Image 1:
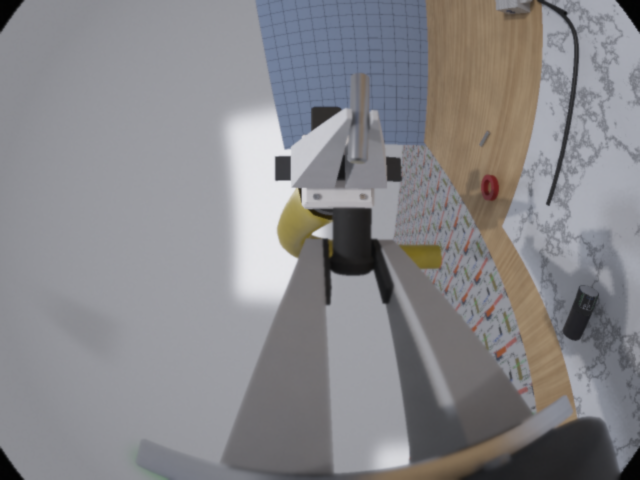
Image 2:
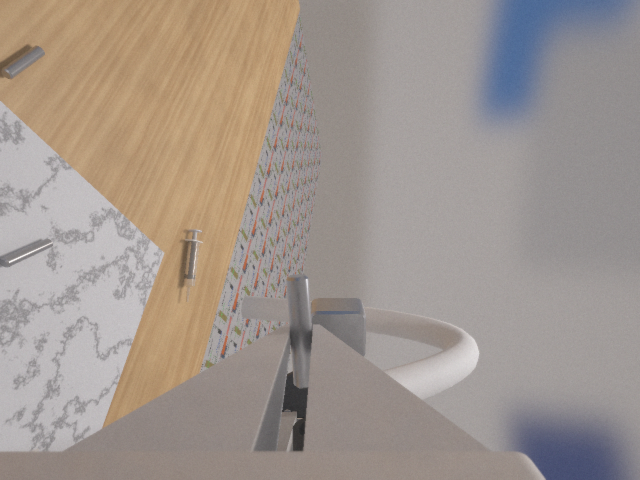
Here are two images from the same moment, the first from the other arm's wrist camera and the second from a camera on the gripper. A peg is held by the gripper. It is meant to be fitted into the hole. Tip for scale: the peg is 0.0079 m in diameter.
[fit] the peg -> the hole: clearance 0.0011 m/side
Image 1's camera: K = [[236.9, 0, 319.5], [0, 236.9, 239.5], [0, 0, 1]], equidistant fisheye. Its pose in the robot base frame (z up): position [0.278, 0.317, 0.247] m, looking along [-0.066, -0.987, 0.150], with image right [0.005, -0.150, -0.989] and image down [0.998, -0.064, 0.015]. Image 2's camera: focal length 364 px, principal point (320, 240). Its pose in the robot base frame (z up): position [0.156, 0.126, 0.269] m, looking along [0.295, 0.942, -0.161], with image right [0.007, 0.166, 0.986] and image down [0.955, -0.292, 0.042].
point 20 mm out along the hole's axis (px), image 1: (352, 156)
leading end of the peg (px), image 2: (304, 384)
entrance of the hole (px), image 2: (312, 428)
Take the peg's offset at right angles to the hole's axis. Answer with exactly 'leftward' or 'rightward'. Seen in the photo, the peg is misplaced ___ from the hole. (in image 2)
leftward
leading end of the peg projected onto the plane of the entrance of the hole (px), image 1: (357, 208)
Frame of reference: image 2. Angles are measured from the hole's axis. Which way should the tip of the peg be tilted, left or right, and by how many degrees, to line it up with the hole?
Left, 3 degrees
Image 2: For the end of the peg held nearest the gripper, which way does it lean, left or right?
left
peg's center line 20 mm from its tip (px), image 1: (359, 115)
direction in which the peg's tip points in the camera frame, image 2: [0.07, 0.99, 0.09]
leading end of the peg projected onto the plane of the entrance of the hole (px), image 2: (306, 431)
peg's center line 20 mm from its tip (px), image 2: (300, 329)
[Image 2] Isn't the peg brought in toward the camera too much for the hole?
Yes
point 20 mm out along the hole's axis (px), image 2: (311, 377)
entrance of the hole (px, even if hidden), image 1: (352, 208)
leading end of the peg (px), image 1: (357, 162)
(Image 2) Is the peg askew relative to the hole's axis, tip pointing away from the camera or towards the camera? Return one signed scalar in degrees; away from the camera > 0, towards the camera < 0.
-3
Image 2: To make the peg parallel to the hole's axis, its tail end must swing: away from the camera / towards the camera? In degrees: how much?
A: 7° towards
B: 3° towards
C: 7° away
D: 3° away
B
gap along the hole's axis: 18 mm
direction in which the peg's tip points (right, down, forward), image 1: [-0.06, 0.99, 0.14]
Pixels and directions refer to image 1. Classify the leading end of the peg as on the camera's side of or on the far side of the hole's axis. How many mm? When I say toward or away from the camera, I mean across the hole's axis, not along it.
far side, 2 mm
